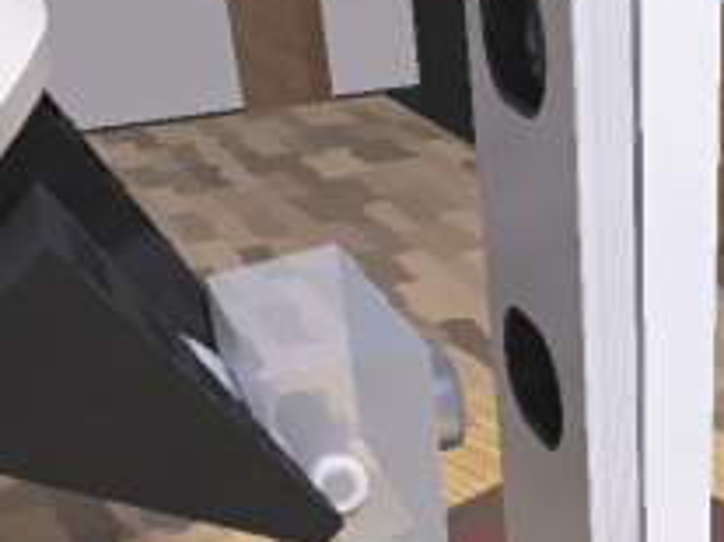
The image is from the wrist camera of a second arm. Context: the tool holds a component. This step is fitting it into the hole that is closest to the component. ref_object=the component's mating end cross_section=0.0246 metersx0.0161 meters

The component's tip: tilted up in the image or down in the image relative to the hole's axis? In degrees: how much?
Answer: Down, 1°
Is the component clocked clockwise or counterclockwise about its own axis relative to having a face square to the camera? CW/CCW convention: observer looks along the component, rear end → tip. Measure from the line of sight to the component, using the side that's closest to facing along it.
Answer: Clockwise
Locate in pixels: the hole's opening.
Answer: (531, 377)
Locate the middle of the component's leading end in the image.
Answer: (444, 390)
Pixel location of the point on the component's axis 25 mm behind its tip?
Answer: (292, 415)
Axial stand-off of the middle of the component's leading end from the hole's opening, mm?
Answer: 14.8 mm
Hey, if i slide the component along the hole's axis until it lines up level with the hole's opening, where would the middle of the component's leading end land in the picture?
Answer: (528, 374)
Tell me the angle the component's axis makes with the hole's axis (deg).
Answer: 2°
